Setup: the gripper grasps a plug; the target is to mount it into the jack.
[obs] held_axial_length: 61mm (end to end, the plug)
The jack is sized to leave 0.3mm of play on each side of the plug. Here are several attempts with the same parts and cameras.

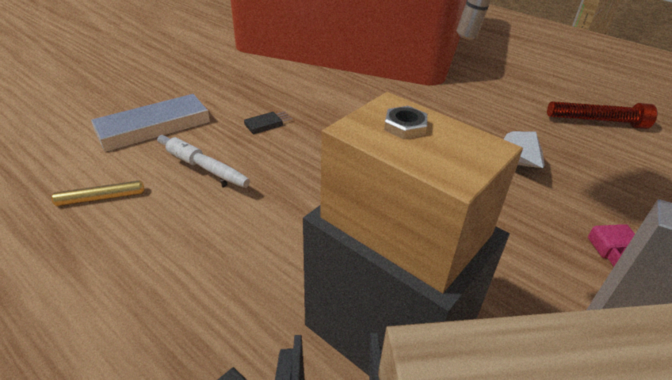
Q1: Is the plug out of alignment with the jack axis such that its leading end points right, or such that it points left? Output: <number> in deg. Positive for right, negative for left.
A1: -7
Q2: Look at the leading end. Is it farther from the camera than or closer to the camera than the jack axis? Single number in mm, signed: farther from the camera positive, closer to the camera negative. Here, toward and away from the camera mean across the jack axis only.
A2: 14.9
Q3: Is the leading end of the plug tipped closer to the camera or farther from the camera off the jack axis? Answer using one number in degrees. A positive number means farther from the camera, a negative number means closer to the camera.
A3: 1
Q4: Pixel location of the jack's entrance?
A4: (406, 116)
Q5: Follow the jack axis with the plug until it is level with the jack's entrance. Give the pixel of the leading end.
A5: (452, 99)
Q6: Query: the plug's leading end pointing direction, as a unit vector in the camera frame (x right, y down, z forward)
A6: [-0.15, 0.72, 0.67]

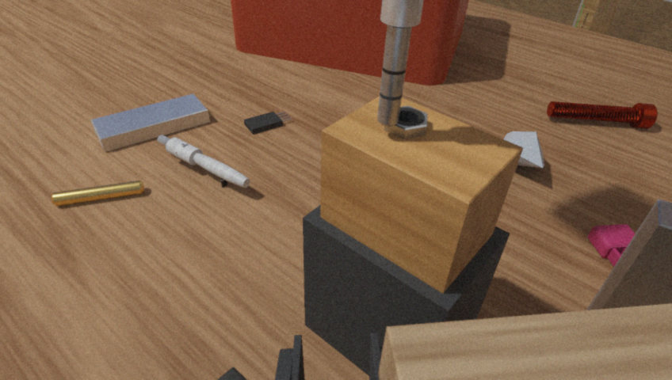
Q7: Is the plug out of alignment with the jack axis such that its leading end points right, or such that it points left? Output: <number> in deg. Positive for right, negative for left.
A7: 0
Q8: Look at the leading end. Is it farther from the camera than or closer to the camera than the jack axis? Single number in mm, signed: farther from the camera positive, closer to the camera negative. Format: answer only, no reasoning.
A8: -6.5
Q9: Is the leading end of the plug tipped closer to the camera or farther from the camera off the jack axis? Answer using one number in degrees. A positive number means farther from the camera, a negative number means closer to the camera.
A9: -2
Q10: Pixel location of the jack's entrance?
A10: (406, 116)
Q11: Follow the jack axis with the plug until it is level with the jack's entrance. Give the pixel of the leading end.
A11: (387, 125)
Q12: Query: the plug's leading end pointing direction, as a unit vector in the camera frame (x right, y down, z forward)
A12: [-0.04, 0.78, 0.62]

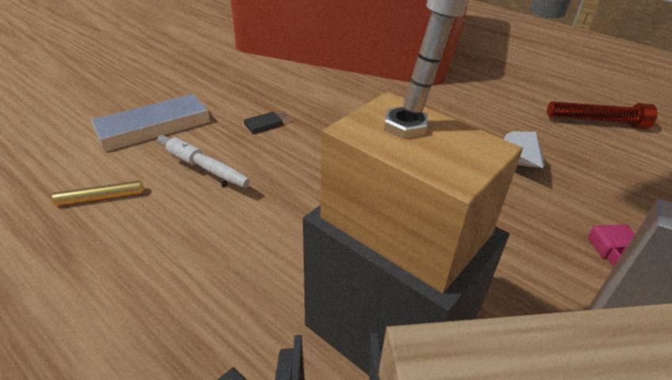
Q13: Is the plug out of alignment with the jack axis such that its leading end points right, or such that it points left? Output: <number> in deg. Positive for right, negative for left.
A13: -8
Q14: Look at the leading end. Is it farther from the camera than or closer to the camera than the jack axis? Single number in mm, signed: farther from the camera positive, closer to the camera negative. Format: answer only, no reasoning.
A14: 0.7
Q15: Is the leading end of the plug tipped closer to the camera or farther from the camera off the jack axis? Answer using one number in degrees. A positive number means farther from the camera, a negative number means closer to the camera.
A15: -5
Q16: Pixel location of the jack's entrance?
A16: (406, 116)
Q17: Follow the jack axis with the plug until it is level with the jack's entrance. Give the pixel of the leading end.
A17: (411, 115)
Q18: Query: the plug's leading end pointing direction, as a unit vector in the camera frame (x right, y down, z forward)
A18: [-0.19, 0.79, 0.58]

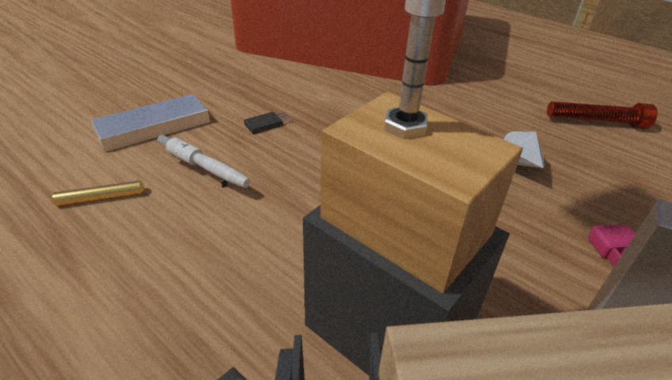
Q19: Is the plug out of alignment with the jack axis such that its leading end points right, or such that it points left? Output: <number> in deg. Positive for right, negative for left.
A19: 0
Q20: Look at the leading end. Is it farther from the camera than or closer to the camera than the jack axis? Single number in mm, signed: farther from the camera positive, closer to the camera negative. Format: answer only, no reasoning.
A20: 0.2
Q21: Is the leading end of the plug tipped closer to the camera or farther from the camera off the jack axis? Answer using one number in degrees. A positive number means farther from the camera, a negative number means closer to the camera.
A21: 0
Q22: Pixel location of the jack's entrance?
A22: (406, 116)
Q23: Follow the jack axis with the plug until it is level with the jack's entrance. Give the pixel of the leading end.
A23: (407, 116)
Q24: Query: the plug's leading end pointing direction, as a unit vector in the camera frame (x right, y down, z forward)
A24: [-0.03, 0.76, 0.64]

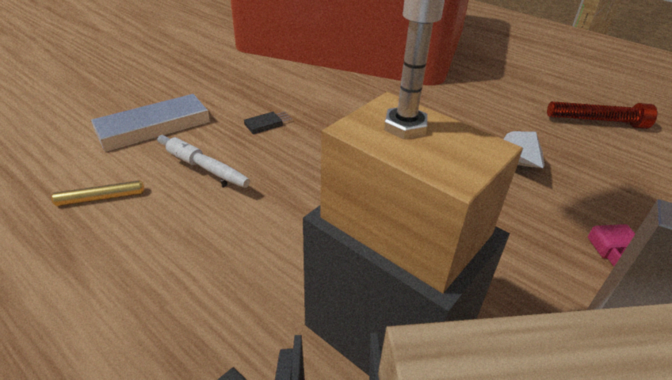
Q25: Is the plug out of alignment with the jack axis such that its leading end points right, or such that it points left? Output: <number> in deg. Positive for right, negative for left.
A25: 0
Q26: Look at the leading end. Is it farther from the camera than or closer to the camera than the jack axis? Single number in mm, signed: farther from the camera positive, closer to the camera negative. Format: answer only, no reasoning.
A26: 0.0
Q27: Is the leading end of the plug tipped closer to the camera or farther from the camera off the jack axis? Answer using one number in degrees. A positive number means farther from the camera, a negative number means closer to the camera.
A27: 0
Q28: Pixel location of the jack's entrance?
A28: (406, 116)
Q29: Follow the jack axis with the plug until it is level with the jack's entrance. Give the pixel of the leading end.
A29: (406, 116)
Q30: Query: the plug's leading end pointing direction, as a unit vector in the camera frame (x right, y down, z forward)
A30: [-0.03, 0.76, 0.64]

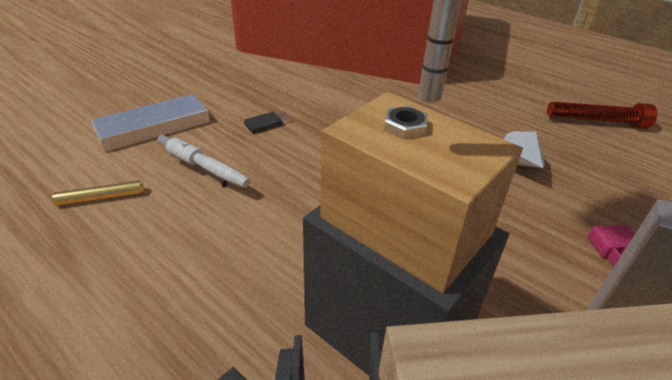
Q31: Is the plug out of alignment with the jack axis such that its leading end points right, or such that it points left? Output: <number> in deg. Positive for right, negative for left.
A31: 0
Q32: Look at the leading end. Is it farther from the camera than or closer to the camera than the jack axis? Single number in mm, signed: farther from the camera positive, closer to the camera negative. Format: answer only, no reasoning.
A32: -10.8
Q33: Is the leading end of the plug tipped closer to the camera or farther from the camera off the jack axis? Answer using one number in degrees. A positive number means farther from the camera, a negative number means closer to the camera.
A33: 0
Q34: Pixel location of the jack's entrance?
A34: (406, 116)
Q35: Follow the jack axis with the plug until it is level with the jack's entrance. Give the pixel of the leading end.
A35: (422, 137)
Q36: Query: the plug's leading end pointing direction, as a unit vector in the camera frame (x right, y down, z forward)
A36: [-0.03, 0.76, 0.64]

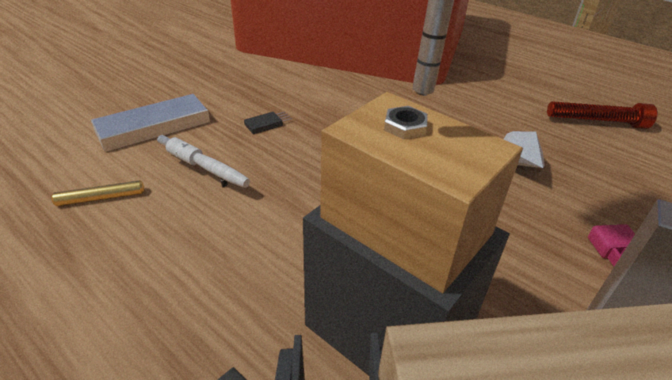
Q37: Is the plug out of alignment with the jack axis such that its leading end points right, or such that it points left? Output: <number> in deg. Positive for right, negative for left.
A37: -2
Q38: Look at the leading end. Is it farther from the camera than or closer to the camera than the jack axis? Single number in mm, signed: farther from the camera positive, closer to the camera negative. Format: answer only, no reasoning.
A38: -1.9
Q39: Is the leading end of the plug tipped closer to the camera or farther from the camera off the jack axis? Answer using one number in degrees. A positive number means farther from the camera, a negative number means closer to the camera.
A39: -3
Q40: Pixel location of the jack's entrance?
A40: (406, 116)
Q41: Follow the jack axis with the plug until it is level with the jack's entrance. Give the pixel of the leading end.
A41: (417, 121)
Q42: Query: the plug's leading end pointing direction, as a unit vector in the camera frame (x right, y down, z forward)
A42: [-0.07, 0.79, 0.61]

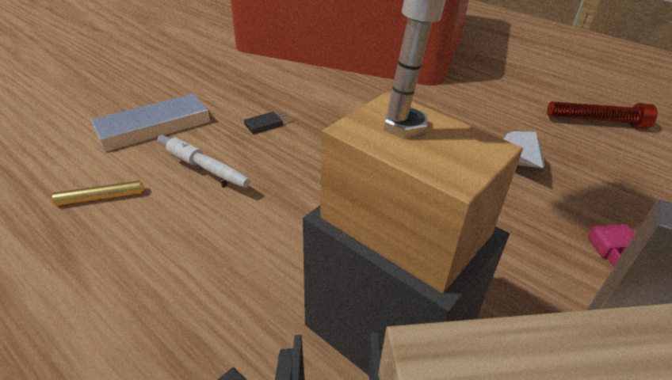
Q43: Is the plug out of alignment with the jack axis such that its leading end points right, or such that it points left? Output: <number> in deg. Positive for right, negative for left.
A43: -5
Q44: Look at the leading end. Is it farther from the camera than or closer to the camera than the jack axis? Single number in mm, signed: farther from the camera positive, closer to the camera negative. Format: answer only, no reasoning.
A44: -5.1
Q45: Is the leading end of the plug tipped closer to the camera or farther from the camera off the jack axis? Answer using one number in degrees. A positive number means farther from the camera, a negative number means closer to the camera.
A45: -3
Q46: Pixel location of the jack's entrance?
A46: (406, 116)
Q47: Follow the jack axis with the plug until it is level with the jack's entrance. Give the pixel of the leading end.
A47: (395, 123)
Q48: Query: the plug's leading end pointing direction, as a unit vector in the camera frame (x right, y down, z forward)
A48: [-0.13, 0.78, 0.61]
